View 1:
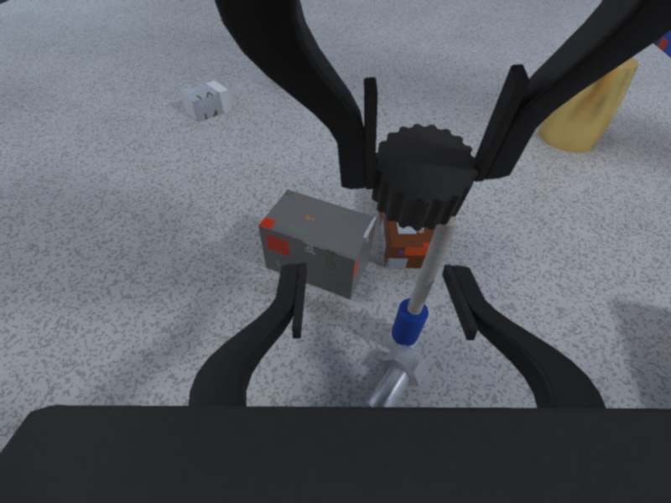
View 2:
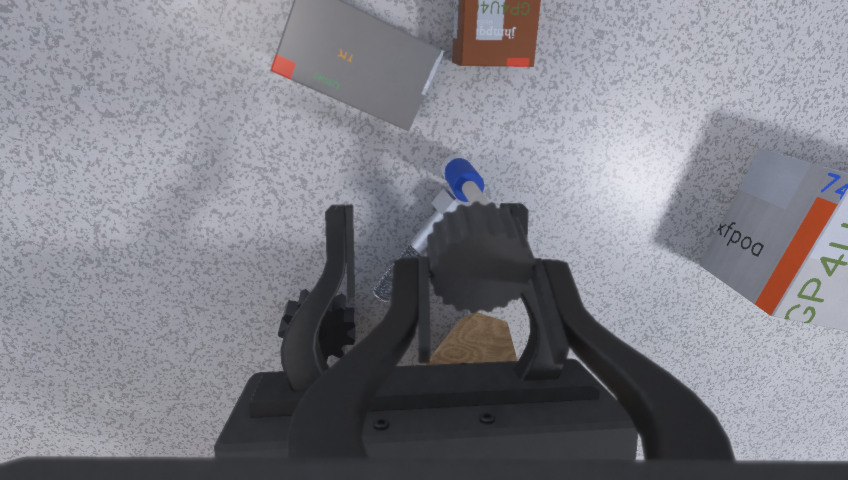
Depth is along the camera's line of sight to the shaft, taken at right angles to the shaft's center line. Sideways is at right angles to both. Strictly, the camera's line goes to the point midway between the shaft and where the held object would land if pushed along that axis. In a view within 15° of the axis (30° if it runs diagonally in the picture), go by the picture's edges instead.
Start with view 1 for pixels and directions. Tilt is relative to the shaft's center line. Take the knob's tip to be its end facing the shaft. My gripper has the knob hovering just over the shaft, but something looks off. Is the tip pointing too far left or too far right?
Too far left.
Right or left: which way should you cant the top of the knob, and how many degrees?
Left, 2 degrees
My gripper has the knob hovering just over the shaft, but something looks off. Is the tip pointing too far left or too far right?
Too far left.
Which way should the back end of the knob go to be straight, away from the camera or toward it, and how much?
Away from the camera, 13 degrees.
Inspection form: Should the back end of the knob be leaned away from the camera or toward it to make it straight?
The back end should be leaned 13° away from the camera.
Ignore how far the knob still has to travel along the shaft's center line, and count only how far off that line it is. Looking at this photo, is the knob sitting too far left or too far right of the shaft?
It's sitting too far left.
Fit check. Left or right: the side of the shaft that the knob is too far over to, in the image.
Left
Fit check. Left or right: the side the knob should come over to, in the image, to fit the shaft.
Right
